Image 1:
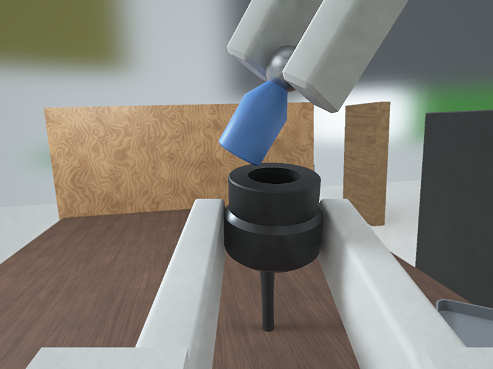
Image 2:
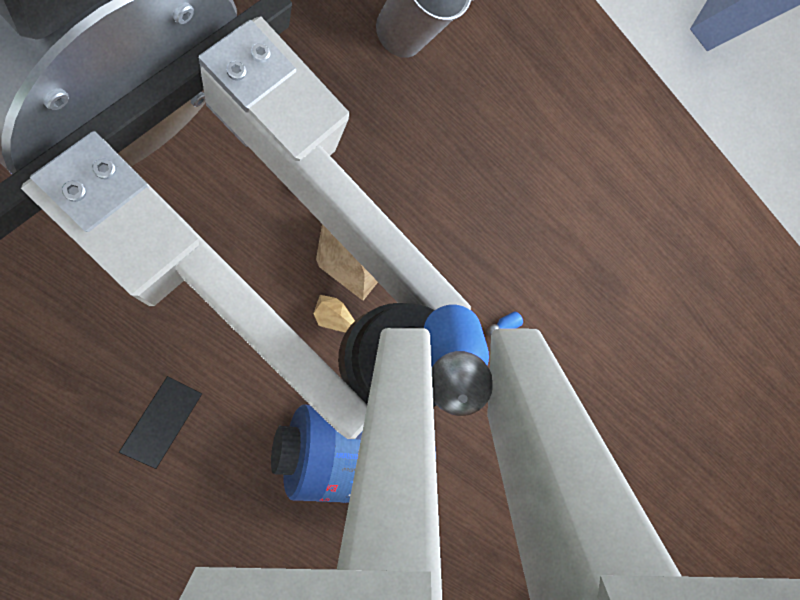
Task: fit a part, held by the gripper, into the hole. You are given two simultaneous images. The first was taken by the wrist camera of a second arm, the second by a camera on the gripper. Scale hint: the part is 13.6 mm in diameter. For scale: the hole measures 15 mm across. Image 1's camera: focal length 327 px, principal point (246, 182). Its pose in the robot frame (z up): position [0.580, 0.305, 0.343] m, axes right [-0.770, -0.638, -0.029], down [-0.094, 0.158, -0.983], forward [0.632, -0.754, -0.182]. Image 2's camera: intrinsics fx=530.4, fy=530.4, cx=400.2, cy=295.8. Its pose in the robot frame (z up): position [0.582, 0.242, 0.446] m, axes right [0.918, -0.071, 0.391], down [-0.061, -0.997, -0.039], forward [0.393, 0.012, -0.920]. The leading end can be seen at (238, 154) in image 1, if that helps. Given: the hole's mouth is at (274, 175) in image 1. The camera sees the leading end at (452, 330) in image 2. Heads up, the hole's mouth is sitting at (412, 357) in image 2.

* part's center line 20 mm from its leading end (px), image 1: (275, 91)
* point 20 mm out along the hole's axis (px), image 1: (276, 103)
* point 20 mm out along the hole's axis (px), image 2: (440, 355)
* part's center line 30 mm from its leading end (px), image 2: (461, 391)
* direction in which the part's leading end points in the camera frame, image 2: [0.03, -0.31, 0.95]
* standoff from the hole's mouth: 6 mm
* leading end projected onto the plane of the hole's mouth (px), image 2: (443, 332)
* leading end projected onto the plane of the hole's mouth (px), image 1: (238, 173)

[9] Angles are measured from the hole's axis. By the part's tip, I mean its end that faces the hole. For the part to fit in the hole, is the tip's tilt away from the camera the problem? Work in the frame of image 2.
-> Yes

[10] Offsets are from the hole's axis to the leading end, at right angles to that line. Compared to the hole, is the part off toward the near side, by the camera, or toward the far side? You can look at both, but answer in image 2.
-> Toward the far side, 9 mm.

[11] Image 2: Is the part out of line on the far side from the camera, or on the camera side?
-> On the far side from the camera, 9 mm.
